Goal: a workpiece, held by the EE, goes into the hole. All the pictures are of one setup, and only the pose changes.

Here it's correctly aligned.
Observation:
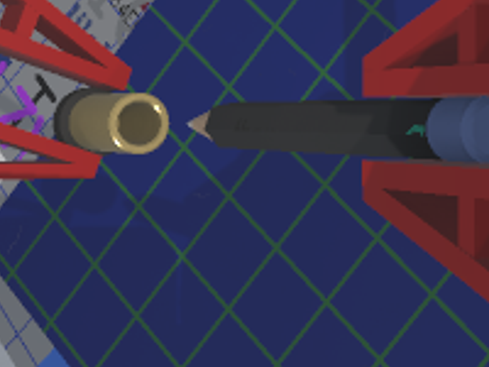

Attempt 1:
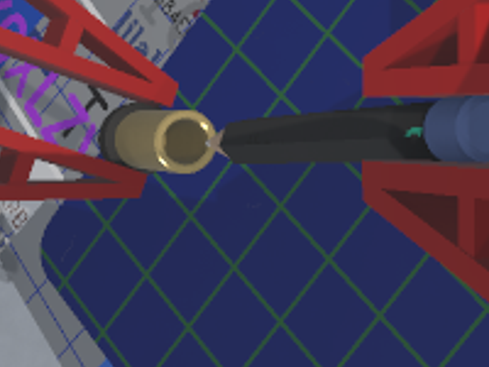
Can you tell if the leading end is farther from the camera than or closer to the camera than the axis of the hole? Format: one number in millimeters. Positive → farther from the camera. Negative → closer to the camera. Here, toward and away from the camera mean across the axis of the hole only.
-0.1
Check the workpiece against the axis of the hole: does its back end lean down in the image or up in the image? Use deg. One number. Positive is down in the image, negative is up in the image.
-2
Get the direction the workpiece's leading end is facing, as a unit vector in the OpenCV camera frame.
[-0.55, 0.06, 0.84]
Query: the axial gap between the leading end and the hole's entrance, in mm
11.5 mm

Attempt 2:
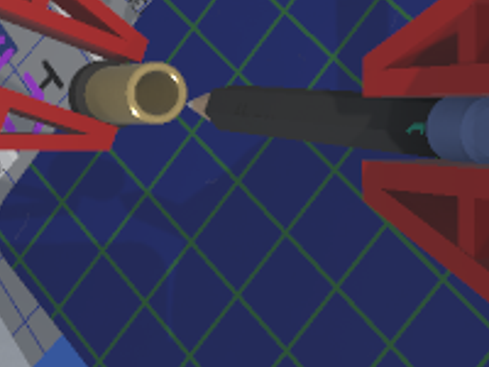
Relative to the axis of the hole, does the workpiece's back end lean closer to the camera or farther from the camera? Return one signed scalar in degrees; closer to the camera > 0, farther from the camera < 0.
0
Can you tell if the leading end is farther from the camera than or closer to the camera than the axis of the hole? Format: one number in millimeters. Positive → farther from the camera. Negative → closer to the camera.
-2.0
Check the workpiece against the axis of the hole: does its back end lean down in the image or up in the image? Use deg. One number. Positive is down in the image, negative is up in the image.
+2
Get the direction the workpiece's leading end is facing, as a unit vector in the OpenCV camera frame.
[-0.58, -0.02, 0.81]
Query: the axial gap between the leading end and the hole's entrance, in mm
21.3 mm

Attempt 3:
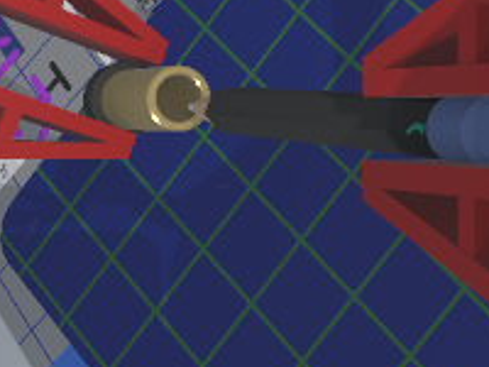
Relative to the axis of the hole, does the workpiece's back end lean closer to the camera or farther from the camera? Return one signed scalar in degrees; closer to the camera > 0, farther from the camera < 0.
0
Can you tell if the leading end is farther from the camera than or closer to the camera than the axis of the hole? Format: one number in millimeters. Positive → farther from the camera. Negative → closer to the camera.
0.0
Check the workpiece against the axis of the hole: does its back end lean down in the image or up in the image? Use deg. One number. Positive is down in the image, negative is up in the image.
+2
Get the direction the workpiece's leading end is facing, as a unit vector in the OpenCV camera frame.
[-0.58, -0.01, 0.81]
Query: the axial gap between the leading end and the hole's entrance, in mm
4.8 mm
